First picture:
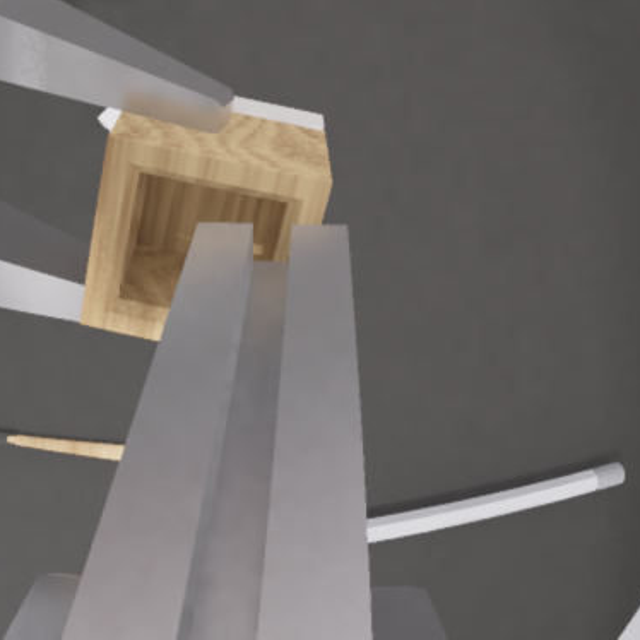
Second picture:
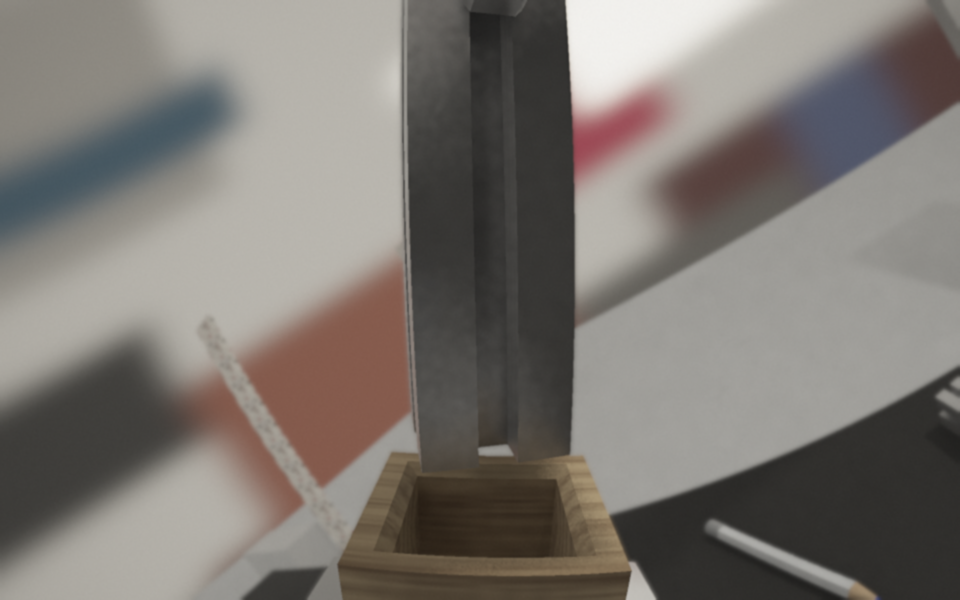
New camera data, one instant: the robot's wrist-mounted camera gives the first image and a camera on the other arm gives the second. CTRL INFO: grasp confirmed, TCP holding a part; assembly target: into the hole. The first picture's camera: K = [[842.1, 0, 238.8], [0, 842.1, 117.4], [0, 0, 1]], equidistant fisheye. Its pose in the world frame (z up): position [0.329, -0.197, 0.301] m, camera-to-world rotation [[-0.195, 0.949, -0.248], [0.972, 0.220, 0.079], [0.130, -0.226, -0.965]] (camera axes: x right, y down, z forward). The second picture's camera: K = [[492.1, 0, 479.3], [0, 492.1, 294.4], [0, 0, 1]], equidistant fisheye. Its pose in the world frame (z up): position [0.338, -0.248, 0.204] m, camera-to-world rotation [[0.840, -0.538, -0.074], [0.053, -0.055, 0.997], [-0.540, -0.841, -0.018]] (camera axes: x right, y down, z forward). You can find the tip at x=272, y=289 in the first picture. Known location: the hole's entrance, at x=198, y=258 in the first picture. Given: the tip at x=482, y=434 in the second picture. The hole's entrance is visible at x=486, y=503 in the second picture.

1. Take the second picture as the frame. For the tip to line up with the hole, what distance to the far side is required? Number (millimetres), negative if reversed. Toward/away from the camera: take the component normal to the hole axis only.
-10.7

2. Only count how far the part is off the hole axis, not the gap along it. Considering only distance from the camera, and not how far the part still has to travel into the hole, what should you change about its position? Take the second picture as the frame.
Move it closer to the camera

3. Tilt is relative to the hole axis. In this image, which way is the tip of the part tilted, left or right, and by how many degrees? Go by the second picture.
Right, 2 degrees

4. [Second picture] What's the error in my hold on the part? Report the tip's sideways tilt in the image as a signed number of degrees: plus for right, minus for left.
2°

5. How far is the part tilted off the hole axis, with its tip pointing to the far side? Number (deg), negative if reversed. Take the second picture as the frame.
3

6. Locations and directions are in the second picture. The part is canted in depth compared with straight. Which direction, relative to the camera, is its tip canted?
Away from the camera

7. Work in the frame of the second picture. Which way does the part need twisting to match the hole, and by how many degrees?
Clockwise, 13°

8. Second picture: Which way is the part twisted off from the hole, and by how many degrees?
Counterclockwise, 13°
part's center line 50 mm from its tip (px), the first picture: x=241, y=553
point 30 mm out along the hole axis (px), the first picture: x=175, y=384
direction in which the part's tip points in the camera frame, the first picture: [0.09, -0.29, 0.95]
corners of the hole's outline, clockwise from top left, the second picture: x=416, y=466, x=557, y=468, x=579, y=548, x=390, y=544
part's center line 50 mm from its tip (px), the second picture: x=475, y=85
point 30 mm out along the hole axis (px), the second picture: x=490, y=274
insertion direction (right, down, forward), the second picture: [-0.02, 0.99, 0.10]
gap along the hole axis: 5.7 mm
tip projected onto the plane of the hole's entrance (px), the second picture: x=482, y=468
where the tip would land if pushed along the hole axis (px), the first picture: x=272, y=269

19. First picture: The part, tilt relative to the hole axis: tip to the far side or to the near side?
far side

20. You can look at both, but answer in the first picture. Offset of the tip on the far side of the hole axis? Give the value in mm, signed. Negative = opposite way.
0.6

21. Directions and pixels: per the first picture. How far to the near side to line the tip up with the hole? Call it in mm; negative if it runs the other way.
0.6
